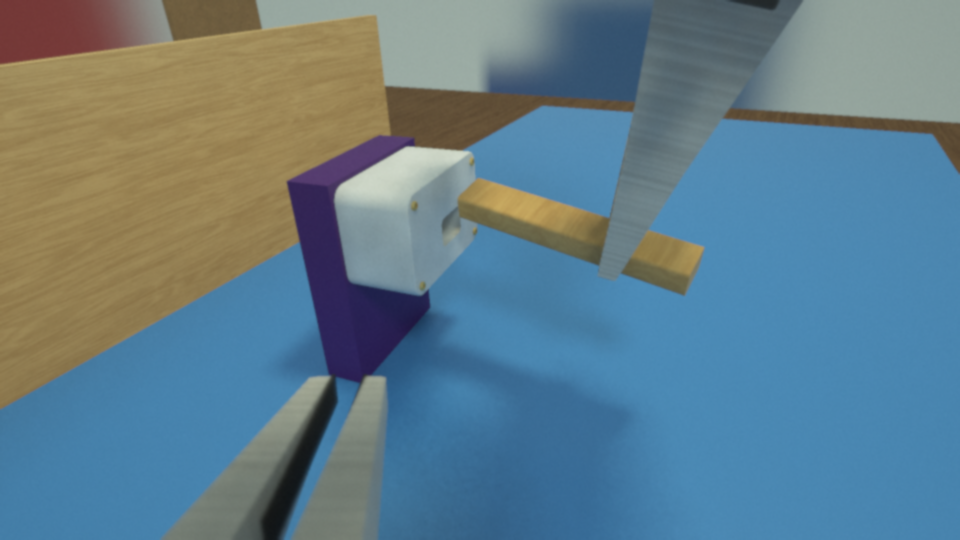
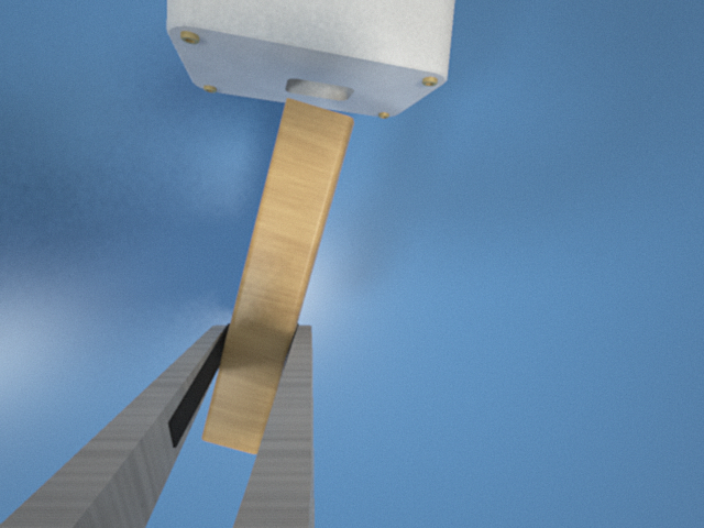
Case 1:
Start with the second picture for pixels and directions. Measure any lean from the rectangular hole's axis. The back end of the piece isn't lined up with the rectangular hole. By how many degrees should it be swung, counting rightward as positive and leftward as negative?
+12°
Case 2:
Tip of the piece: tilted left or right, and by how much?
Right by 12°
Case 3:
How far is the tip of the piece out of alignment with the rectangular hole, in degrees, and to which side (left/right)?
12 degrees, right
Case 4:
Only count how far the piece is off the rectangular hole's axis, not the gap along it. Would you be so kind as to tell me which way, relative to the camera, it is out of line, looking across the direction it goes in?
Toward the camera
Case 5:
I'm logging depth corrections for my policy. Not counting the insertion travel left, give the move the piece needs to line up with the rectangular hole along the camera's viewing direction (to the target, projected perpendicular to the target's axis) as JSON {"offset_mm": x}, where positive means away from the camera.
{"offset_mm": 17.1}
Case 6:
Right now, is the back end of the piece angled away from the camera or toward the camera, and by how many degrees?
Away from the camera, 5 degrees
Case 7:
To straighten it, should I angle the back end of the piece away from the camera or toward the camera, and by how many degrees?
Toward the camera, 5 degrees
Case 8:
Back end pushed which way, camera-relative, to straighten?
Toward the camera.
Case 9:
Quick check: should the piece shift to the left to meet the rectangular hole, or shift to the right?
It should shift to the left.
